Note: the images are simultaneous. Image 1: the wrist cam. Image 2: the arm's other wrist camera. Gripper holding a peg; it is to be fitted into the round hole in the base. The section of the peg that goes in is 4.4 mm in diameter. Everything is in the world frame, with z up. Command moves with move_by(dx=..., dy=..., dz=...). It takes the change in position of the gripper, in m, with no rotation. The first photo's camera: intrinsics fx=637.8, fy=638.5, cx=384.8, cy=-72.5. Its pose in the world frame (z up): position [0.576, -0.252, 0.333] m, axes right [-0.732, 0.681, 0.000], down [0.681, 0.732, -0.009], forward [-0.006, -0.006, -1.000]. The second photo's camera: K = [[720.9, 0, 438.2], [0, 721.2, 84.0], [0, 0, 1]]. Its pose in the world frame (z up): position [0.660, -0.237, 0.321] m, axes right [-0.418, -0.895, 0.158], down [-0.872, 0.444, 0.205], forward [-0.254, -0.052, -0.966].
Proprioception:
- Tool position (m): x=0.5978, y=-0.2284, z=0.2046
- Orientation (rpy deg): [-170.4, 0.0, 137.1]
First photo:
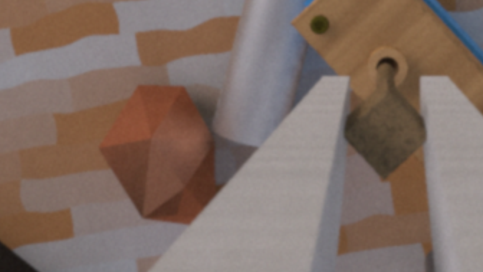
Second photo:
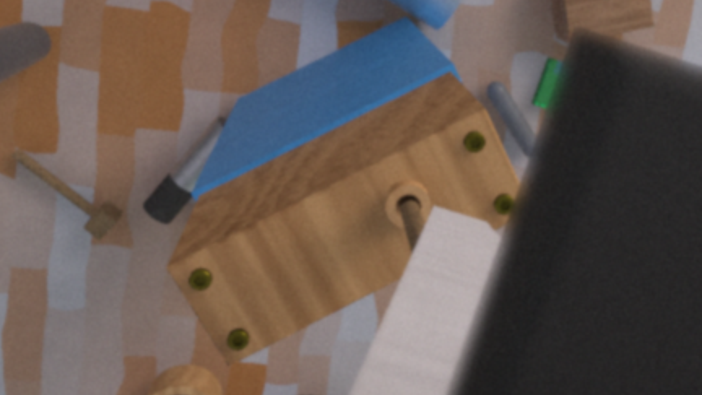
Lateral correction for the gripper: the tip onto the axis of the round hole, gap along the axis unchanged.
move_by(dx=-0.0006, dy=0.0002, dz=0.0000)
